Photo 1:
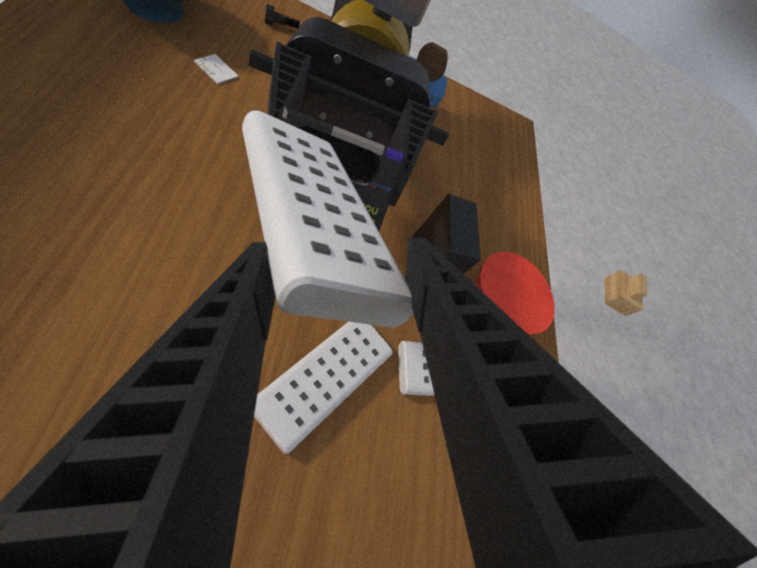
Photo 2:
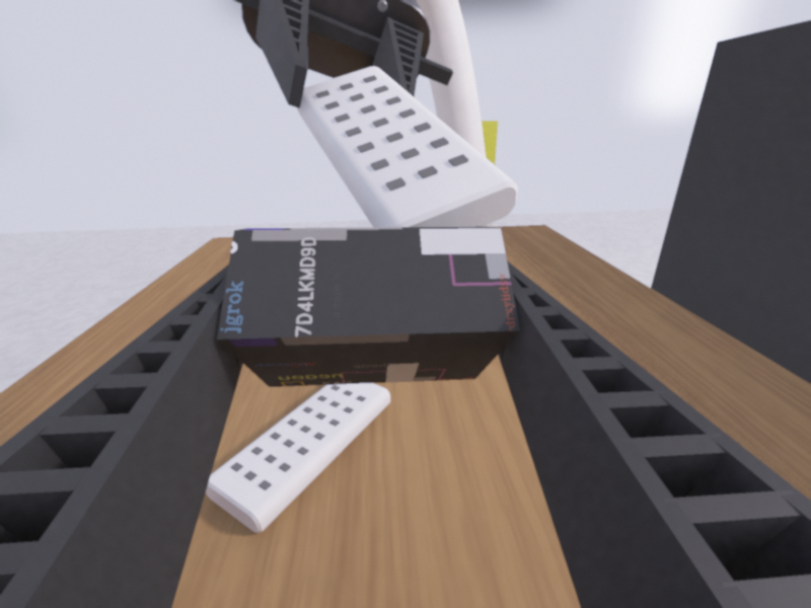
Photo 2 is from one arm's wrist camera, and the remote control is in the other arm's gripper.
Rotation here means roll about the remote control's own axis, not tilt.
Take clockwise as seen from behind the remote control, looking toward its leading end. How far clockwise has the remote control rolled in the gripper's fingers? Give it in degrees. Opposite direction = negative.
+30
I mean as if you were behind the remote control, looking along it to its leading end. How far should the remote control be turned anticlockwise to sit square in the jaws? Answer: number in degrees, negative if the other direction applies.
+30
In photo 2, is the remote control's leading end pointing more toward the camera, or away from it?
toward
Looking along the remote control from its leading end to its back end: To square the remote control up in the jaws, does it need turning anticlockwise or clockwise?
clockwise
